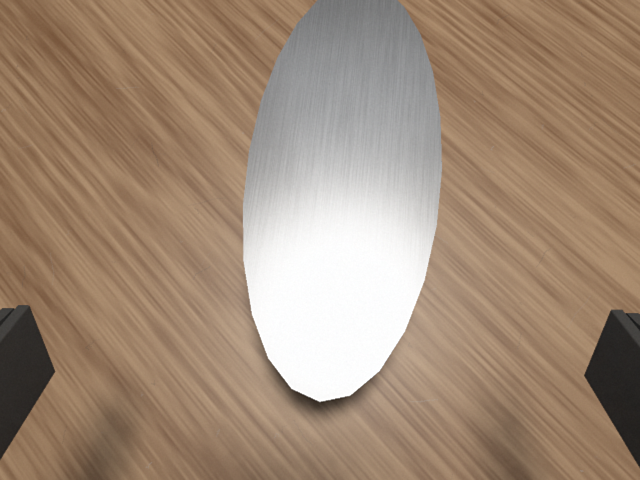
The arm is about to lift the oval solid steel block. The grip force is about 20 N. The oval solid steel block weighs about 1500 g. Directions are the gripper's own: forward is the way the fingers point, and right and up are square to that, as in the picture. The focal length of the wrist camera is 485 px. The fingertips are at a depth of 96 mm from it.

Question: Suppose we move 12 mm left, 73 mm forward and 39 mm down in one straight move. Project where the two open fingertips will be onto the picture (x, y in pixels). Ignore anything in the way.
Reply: (139, 278) and (435, 280)

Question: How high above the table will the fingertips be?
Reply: -7 mm

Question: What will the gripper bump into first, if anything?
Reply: The table

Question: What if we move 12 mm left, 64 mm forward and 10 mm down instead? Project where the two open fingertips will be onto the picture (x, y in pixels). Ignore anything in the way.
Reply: (113, 222) and (452, 225)

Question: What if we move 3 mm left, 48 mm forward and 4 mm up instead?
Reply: (112, 207) and (504, 210)

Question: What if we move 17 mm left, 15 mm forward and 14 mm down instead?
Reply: (22, 335) and (477, 338)

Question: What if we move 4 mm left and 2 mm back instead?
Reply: (17, 344) and (576, 348)
